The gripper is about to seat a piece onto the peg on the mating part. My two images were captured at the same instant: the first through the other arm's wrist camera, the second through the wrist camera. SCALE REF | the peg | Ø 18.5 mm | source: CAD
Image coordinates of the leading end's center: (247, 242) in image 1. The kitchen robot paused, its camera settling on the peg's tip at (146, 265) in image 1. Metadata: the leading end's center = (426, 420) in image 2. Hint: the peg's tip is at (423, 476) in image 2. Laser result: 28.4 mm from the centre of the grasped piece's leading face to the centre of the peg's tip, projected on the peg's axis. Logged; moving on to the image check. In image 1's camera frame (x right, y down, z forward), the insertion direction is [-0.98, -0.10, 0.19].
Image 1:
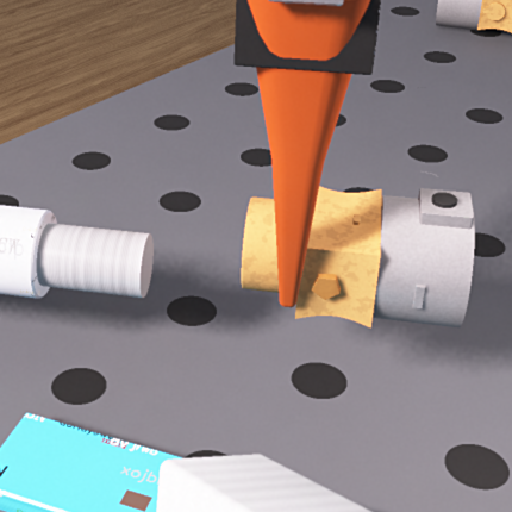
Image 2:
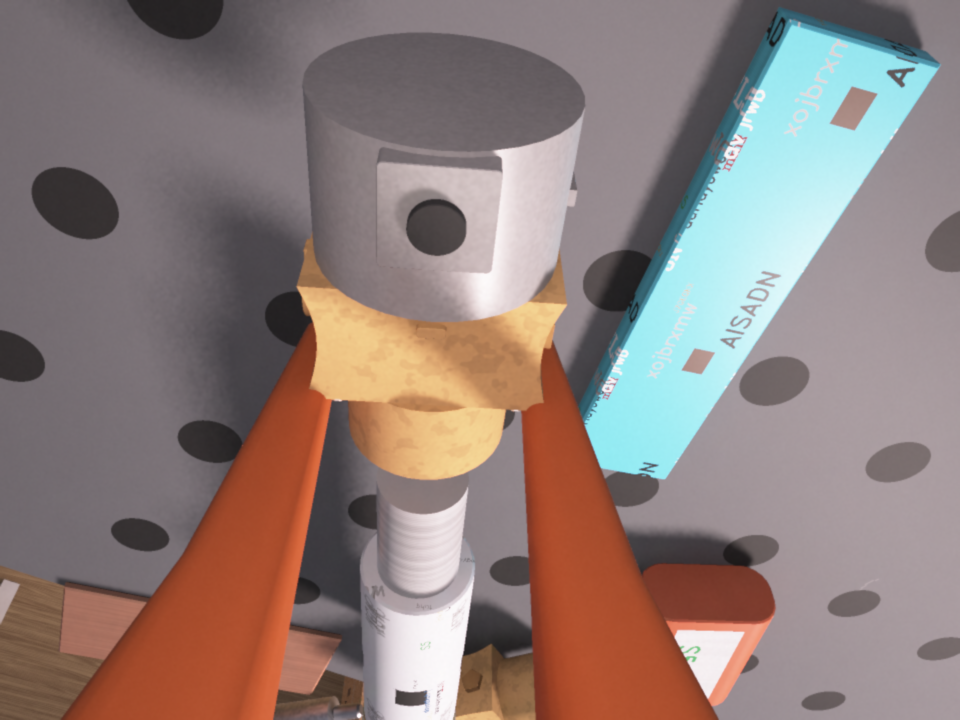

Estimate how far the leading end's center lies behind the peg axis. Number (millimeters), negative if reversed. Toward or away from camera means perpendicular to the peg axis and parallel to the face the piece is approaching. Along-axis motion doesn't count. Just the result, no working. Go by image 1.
-6.4

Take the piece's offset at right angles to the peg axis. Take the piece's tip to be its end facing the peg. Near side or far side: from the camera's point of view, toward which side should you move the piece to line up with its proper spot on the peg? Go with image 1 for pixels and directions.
Far side
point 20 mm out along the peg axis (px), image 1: (216, 273)
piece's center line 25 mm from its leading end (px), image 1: (339, 252)
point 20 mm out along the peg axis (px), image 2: (427, 406)
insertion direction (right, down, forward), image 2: [-0.09, 0.74, 0.67]
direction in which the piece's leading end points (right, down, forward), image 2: [-0.09, 0.74, 0.67]
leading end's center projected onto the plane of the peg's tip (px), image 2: (420, 523)
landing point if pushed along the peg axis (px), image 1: (146, 232)

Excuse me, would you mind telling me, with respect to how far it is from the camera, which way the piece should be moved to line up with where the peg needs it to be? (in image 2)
Farther from the camera

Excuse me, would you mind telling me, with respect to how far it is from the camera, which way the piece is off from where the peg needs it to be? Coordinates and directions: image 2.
Too near the camera
